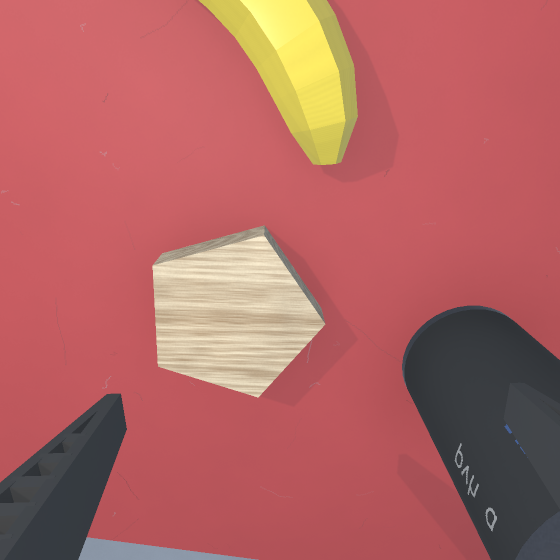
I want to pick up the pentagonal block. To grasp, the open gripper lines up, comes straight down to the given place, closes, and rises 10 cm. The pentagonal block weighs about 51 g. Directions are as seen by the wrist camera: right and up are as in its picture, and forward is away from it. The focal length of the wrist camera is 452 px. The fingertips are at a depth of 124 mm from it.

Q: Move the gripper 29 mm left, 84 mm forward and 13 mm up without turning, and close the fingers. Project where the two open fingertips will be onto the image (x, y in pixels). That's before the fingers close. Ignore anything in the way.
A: (124, 329) and (353, 323)

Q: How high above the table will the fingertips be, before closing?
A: 22 mm

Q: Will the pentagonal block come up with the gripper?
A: No.
